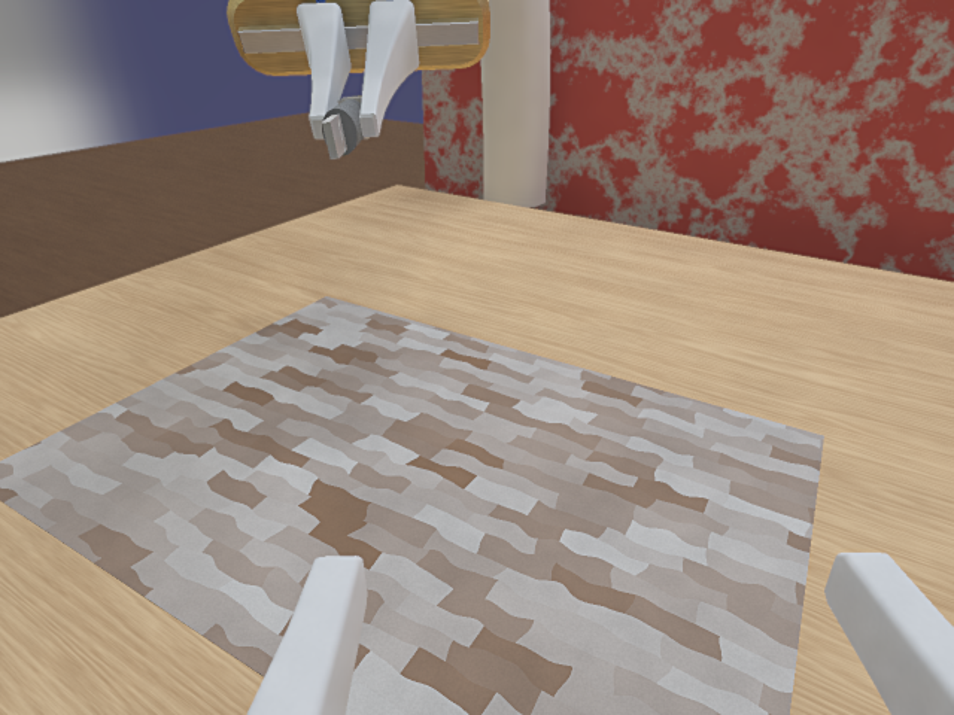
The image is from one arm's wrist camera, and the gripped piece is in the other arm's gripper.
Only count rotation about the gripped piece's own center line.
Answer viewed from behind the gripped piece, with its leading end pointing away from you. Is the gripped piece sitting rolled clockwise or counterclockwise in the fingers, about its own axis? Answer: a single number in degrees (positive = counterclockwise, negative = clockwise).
-5

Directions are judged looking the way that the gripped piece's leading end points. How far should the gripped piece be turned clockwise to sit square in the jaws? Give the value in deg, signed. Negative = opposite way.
-5
